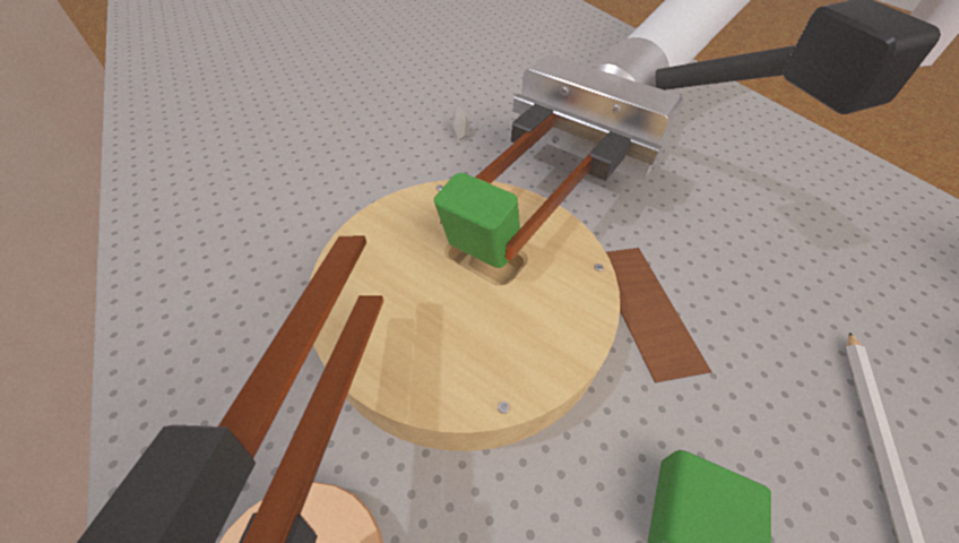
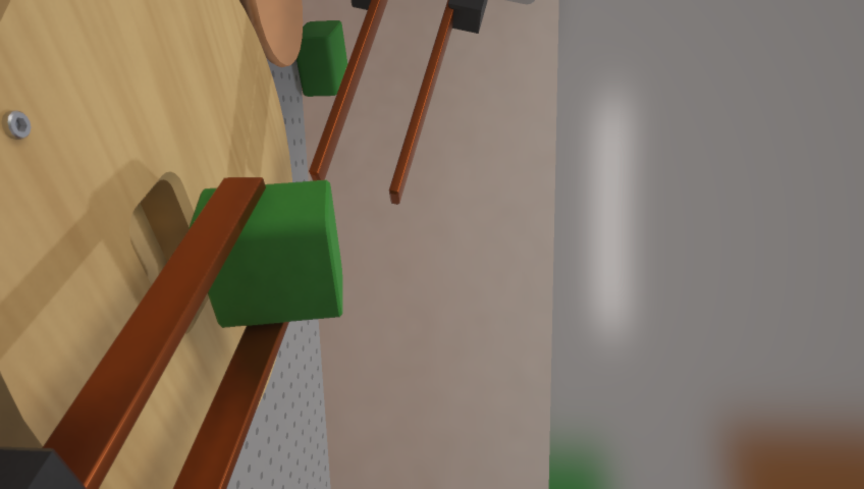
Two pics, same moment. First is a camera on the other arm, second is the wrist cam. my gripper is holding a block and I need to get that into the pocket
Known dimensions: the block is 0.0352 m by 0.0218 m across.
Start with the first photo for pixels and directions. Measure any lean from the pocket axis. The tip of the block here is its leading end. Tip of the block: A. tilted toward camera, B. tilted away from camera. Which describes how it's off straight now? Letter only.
B
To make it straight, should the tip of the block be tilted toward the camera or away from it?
The tip should be tilted 8° toward the camera.
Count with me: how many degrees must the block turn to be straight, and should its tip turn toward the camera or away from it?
8 degrees, toward the camera.
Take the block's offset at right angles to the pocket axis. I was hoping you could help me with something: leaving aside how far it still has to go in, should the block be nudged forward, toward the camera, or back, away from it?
forward
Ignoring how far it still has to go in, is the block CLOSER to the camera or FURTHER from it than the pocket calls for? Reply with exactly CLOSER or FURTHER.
FURTHER
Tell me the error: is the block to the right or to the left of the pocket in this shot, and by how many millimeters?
To the left, 1.1 millimeters
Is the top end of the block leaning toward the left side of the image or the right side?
Left side
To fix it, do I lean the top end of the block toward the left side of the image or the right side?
Right side
